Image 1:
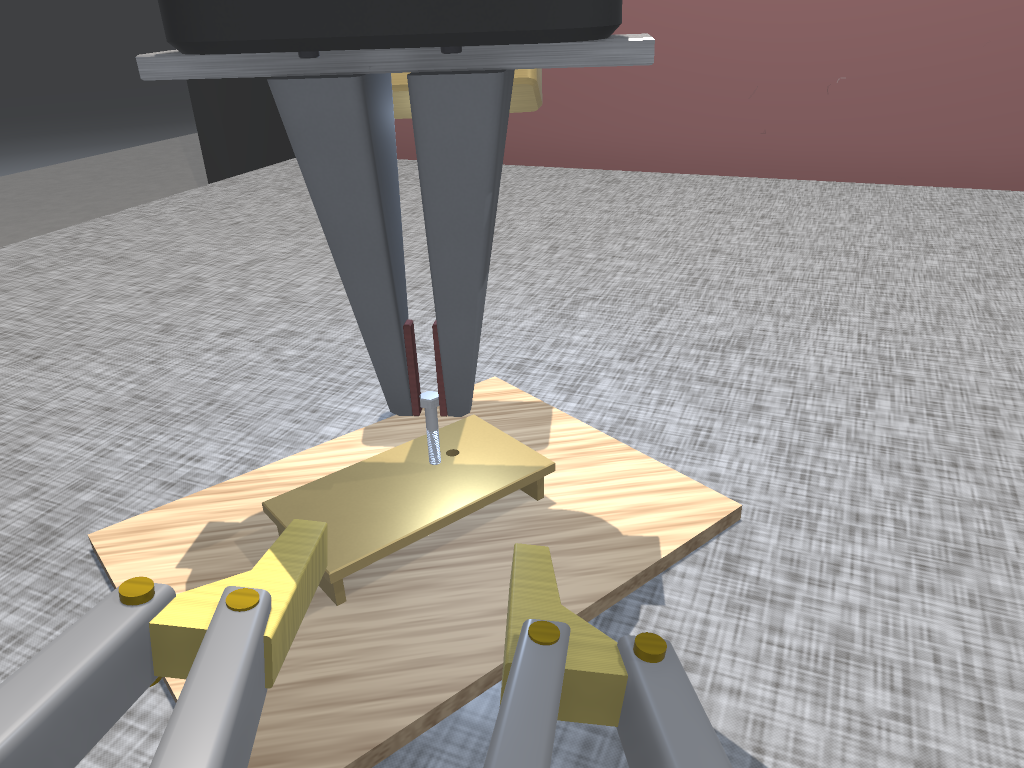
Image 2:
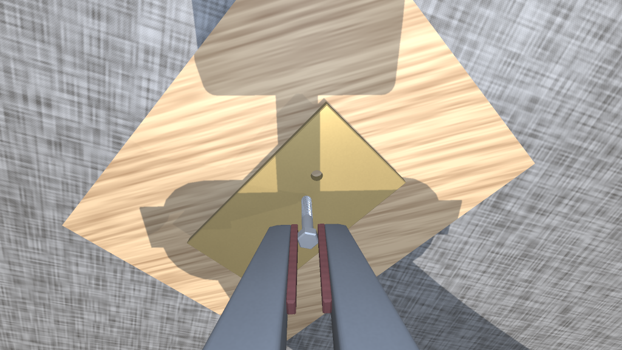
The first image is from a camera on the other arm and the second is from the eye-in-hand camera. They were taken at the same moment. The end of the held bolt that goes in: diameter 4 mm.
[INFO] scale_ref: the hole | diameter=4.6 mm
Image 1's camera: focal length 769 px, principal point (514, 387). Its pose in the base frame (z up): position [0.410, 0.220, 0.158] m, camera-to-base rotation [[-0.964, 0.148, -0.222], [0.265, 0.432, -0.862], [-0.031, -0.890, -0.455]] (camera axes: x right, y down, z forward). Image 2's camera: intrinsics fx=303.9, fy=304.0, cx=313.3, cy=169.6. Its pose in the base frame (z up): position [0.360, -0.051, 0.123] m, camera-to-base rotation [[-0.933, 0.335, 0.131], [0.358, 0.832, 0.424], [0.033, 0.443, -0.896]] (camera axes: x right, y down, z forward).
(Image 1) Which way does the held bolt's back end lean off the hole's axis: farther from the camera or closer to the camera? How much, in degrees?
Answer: 0°

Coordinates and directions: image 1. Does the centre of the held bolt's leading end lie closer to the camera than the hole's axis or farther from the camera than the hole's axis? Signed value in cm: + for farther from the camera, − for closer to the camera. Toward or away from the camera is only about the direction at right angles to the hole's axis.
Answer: -0.8

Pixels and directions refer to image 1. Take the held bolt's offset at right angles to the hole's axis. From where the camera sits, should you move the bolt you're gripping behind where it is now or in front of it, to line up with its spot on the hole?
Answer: Behind

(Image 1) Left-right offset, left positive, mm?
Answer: 6 mm

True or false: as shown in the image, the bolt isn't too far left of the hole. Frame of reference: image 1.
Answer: False
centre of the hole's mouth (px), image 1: (452, 452)
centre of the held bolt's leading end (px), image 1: (435, 462)
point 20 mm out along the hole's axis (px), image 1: (448, 400)
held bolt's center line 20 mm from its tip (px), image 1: (430, 408)
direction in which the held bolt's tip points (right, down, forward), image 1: [0.02, 0.89, 0.46]
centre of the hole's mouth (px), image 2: (316, 175)
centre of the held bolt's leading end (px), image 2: (306, 199)
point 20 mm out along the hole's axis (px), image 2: (319, 204)
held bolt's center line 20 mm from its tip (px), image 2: (307, 232)
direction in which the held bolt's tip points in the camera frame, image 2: [-0.04, -0.44, 0.90]
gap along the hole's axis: 0.2 cm
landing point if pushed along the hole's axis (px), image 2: (306, 196)
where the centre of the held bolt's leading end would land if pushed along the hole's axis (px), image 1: (435, 467)

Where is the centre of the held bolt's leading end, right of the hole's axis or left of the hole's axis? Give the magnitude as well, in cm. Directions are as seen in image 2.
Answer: left, 0.4 cm

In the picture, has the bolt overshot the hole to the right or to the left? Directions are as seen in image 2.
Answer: It has overshot to the left.
